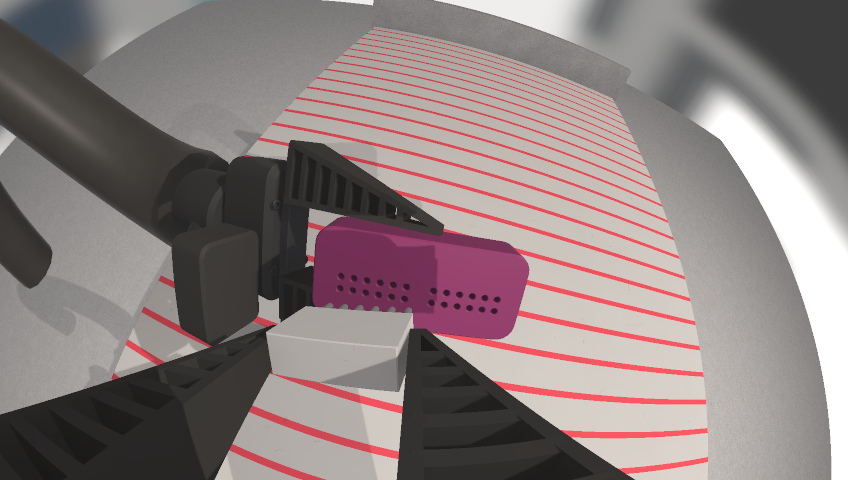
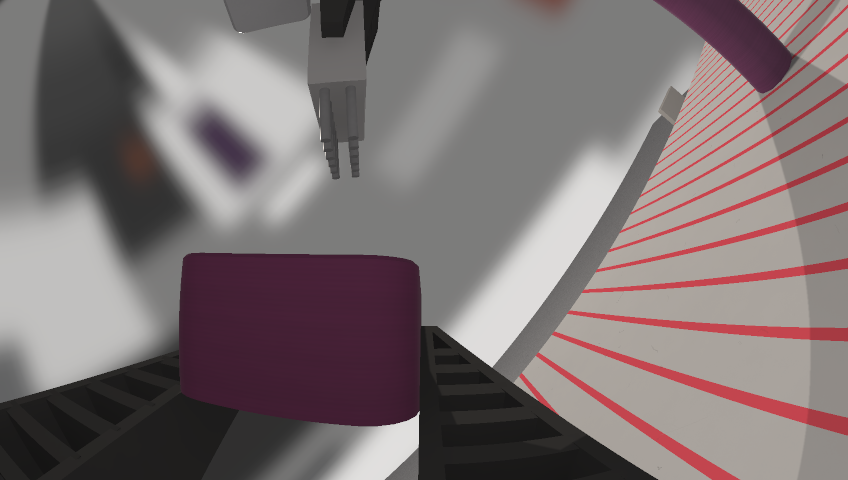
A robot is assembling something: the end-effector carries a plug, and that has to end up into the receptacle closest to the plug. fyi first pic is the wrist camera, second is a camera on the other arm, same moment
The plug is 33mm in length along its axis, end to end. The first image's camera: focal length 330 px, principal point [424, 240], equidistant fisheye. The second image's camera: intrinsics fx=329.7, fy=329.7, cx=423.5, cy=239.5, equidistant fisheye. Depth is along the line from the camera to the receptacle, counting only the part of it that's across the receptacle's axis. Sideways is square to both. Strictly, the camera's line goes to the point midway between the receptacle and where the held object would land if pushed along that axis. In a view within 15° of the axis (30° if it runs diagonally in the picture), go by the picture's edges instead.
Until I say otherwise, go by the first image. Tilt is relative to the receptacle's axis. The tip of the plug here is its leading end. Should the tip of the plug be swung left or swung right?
It should be swung left.
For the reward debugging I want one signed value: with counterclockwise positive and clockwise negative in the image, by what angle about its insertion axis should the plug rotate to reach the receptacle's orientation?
-10°
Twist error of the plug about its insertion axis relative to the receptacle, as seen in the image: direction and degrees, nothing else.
counterclockwise 10°
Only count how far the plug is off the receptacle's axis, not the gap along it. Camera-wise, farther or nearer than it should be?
Nearer
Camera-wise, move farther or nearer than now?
Farther
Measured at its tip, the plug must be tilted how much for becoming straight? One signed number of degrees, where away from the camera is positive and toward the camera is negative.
-5°
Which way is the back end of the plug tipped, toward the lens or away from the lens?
Toward the lens
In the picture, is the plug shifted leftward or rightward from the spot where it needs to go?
It's shifted rightward.
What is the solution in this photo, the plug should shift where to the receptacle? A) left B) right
A
